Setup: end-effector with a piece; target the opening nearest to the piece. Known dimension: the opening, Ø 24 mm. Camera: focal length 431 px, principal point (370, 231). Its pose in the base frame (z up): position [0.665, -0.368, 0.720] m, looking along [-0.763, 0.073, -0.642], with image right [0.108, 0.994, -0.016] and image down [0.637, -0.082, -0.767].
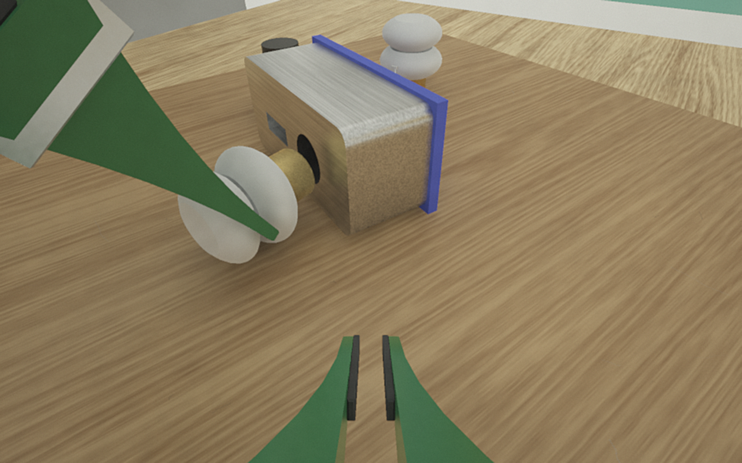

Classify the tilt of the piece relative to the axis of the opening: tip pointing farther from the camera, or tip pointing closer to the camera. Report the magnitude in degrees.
Farther, 14.9°
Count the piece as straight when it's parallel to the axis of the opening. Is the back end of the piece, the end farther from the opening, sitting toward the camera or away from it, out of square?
Toward the camera
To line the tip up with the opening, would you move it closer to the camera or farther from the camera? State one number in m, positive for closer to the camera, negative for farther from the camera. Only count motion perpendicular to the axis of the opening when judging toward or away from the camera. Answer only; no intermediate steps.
-0.003
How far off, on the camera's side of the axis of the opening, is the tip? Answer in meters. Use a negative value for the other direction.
+0.003
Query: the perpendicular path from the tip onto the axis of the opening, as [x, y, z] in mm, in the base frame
[-4.1, -2.0, 1.3]
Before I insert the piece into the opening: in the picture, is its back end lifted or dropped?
Dropped
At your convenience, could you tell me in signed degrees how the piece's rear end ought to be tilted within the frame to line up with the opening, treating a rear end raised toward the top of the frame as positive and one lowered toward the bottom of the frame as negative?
+10.5°
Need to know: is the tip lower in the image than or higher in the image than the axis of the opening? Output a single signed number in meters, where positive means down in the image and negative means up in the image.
+0.004
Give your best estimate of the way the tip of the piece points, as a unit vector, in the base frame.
[-0.70, 0.71, 0.02]
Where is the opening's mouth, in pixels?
(308, 159)
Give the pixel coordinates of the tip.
(297, 171)
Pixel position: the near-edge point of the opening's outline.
(316, 156)
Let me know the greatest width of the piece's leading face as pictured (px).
49 px
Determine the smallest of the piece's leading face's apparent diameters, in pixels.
25 px
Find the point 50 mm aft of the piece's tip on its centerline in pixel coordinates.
(202, 227)
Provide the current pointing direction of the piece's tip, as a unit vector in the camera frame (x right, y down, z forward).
[0.63, -0.52, 0.57]
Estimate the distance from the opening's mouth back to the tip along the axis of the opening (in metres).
0.008 m
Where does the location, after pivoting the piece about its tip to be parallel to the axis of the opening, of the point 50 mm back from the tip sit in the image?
(185, 207)
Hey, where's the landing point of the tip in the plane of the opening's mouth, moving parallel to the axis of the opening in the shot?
(312, 166)
